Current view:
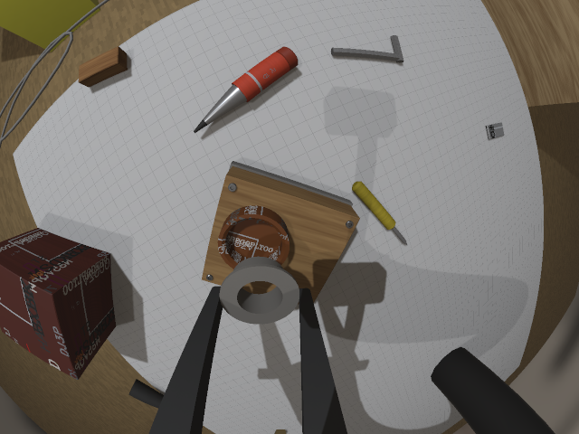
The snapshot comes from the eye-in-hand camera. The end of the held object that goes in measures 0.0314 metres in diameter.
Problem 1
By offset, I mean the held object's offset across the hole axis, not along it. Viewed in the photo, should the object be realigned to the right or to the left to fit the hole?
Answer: Left
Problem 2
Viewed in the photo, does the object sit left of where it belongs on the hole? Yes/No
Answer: No
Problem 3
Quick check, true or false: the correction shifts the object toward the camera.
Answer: True
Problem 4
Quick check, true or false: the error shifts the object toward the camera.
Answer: False
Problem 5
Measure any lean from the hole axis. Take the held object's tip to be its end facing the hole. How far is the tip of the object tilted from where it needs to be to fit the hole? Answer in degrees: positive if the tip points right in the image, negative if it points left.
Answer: -4°
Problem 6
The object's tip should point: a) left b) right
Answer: b
